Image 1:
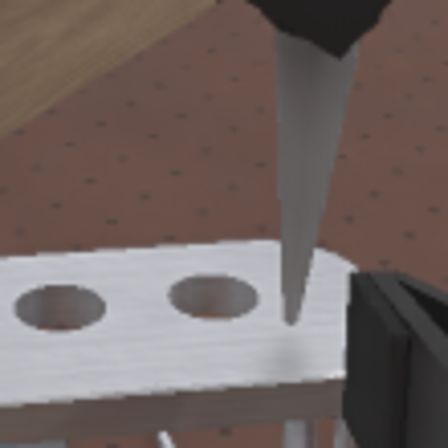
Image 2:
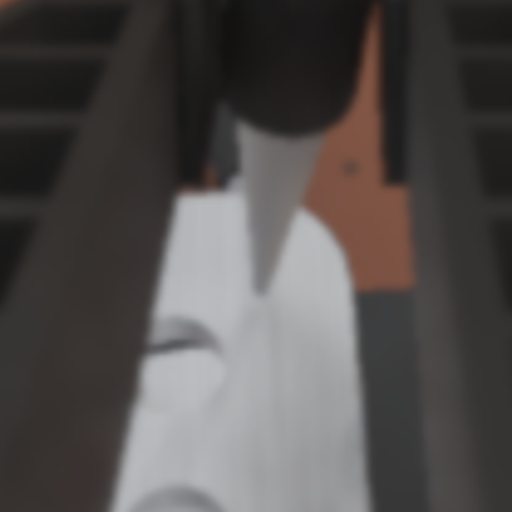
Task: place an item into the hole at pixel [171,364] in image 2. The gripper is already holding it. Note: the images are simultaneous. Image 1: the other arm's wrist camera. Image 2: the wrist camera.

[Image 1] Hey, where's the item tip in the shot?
(290, 320)
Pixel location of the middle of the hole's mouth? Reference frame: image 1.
(213, 296)
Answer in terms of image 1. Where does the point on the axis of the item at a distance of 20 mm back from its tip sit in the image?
(304, 178)
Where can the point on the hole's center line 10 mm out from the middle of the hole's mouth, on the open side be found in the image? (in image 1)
(216, 225)
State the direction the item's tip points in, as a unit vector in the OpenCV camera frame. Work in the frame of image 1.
[-0.01, 0.79, 0.62]
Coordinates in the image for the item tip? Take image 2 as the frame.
(260, 289)
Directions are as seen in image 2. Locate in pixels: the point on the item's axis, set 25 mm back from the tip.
(276, 170)
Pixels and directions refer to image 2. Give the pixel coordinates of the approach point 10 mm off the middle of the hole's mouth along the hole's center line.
(164, 321)
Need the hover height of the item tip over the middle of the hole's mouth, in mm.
2
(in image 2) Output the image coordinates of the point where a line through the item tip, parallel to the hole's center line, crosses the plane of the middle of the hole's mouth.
(261, 297)
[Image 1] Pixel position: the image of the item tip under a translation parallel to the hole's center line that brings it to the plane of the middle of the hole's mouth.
(289, 333)
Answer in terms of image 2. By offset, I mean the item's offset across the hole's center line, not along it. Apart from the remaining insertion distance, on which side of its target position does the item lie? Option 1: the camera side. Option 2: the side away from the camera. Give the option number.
2
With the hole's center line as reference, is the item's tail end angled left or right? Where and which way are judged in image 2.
right
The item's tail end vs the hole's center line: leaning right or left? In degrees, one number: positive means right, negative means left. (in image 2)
6
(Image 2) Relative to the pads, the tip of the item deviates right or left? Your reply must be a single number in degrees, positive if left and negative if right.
6
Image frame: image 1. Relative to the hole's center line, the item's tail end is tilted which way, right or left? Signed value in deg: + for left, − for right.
-1
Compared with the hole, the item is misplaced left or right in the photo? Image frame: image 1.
Right
